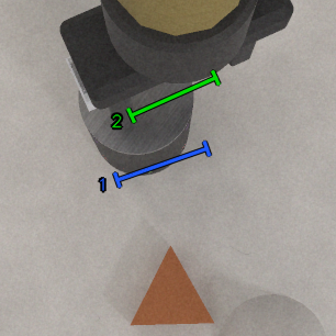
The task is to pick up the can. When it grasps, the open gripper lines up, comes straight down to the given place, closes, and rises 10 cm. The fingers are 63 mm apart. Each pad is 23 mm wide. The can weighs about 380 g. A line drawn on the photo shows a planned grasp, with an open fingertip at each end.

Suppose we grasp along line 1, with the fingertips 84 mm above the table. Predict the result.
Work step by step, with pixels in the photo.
Open fingertips: (117, 180) and (206, 148)
Way in: clear.
The fingers overlap it by 26 mm from their tips.
They only catch its edge, so the first finger pushes it aside.
Answer: A finger catches its edge, and pushes it aside.
